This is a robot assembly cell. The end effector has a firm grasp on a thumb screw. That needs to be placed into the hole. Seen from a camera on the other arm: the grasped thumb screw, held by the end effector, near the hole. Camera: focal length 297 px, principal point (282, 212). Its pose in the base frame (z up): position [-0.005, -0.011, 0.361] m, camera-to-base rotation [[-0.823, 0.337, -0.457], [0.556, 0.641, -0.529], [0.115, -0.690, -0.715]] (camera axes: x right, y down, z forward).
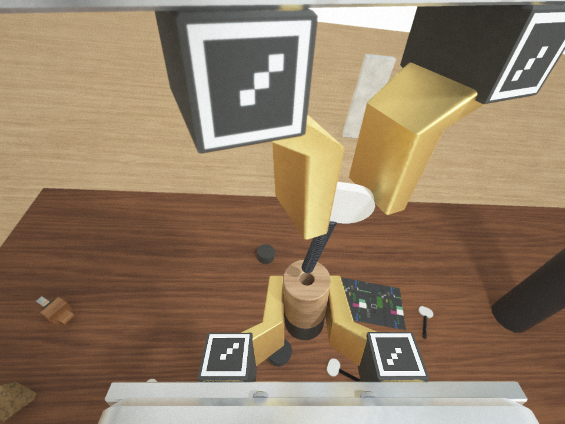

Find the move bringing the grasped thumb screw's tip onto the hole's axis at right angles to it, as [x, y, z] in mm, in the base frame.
[0.1, 0.1, 0.0]
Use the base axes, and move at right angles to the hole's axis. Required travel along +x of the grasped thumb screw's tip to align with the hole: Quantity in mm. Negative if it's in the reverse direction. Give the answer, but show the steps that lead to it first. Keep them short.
Move right ≈ 0.0 mm, along [-0.75, 0.64, 0.14]
Move farther from the camera ≈ -0.2 mm, along [-0.65, -0.76, -0.01]
x: 0.0 × -0.75 + -0.2 × -0.65 = 0.1 mm
=> +0.1
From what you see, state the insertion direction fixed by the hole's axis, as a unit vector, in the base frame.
[-0.10, 0.10, -0.99]
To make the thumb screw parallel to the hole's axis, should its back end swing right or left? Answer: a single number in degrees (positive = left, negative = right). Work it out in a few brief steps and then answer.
Tip at (307, 268)
30 mm back along its center line: (326, 226)
If it were straight, that would be at (310, 214)
The difference has a component of 16.5 px right
At about 3.12 px/mm, that's 16.5 / 3.12 = 5.3 mm
Its back end leans asin(5.3 / 30) = 10° that way, so its tip points left
=> +10
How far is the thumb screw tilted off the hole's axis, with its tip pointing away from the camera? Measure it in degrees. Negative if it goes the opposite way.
+7
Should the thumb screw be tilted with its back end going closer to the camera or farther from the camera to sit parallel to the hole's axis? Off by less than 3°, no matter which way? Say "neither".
farther
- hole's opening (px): (306, 278)
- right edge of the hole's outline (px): (314, 278)
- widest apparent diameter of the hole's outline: 15 px
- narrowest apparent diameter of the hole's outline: 13 px
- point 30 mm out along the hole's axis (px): (309, 229)
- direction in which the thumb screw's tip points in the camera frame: [-0.14, 0.60, 0.79]
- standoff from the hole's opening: 7.1 mm
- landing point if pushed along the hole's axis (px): (306, 278)
